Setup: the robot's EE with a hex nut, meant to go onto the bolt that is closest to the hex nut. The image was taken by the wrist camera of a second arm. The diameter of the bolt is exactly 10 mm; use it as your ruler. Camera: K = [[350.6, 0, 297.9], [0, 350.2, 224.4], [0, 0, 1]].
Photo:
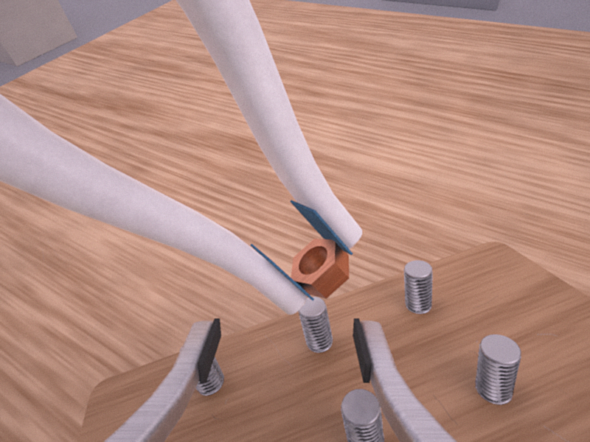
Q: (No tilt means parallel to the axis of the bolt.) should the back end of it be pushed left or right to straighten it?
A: right
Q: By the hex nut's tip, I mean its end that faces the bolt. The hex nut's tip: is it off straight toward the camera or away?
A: Away, by 5°.
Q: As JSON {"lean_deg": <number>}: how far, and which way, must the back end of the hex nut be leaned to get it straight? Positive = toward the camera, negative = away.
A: {"lean_deg": -5}
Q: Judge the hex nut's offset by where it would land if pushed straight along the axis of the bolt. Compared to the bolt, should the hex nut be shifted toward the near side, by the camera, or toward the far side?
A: Toward the far side, 1 mm.
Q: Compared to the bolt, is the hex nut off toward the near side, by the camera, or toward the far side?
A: Toward the near side, 1 mm.
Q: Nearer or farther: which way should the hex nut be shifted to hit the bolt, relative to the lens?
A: Farther
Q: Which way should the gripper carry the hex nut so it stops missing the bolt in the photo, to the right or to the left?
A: It should carry it to the left.
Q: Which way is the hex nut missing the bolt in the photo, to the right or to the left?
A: It's missing it to the right.
